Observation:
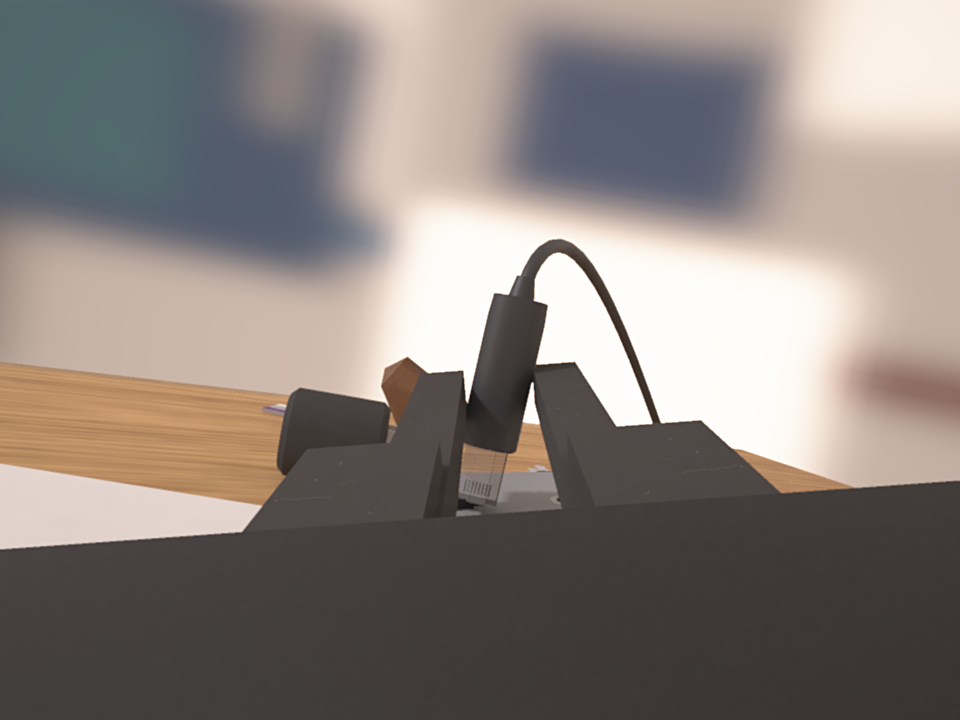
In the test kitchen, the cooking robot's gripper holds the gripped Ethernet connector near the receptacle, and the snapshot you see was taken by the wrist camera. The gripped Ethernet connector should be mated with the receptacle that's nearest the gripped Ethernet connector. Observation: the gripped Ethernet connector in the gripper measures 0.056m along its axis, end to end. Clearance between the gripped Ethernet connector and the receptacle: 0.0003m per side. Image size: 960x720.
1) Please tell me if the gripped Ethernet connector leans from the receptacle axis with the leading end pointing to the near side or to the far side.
near side
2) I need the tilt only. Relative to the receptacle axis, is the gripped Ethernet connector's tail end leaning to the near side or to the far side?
far side
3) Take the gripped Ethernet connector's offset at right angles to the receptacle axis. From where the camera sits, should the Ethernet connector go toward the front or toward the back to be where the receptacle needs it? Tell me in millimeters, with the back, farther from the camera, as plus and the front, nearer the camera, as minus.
+4.9 mm
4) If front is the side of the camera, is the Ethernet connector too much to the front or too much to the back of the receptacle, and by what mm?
Too much to the front, 4.9 mm.
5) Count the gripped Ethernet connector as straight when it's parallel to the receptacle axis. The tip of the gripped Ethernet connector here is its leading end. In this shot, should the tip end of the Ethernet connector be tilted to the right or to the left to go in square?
It should be tilted to the right.
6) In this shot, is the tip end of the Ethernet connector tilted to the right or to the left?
It's tilted to the left.
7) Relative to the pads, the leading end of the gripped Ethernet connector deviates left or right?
left
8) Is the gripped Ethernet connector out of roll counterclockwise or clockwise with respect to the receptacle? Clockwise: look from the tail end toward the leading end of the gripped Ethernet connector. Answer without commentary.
clockwise
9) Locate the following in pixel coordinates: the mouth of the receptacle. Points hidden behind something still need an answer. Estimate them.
[460, 502]
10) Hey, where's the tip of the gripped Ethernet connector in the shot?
[475, 498]
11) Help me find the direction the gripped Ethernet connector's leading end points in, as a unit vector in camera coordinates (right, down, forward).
[-0.22, 0.97, 0.04]
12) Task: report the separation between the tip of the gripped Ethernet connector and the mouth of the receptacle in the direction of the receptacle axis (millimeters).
3.0
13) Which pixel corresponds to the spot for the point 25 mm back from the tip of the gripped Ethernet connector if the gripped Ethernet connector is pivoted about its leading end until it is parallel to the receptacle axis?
[480, 409]
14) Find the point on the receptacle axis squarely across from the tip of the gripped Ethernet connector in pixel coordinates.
[461, 492]
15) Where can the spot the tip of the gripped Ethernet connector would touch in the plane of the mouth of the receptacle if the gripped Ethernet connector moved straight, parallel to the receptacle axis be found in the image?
[474, 509]
